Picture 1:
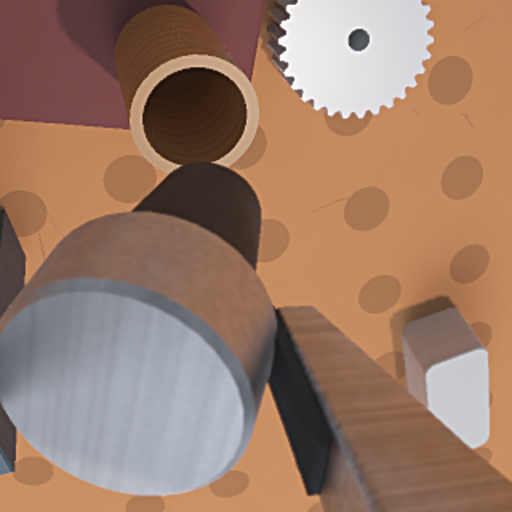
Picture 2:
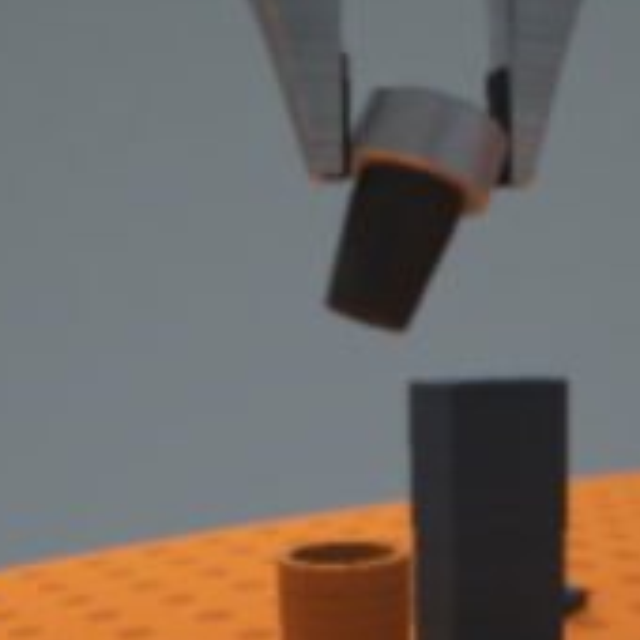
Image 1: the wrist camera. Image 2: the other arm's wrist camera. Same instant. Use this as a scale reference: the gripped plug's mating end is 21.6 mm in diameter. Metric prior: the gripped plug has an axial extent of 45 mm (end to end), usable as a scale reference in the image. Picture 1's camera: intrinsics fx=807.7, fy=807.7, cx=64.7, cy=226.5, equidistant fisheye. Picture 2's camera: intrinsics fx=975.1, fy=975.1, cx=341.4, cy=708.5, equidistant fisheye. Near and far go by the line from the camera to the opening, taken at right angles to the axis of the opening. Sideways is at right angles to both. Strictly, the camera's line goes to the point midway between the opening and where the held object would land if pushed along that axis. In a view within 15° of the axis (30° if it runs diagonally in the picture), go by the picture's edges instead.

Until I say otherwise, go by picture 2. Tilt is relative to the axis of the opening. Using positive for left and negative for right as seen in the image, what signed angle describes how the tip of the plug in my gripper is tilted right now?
21°

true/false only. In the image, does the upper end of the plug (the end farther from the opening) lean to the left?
false

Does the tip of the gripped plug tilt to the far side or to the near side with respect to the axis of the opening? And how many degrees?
8° to the near side

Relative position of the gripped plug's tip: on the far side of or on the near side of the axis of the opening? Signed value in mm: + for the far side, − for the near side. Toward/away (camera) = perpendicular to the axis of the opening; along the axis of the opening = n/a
-0.7

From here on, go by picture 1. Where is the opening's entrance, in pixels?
(195, 117)

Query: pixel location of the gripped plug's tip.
(207, 212)

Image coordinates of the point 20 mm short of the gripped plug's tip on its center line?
(173, 282)

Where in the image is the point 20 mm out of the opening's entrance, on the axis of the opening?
(212, 156)

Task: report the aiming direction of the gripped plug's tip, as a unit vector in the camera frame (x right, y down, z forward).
[0.37, -0.47, 0.80]

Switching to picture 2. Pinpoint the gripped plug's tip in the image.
(365, 317)

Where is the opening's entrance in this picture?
(342, 552)

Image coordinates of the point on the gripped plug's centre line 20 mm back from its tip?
(398, 225)

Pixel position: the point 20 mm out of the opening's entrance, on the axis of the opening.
(338, 454)

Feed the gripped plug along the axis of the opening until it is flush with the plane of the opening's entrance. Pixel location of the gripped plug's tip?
(373, 552)

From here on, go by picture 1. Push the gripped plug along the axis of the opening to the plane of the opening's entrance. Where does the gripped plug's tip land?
(167, 106)
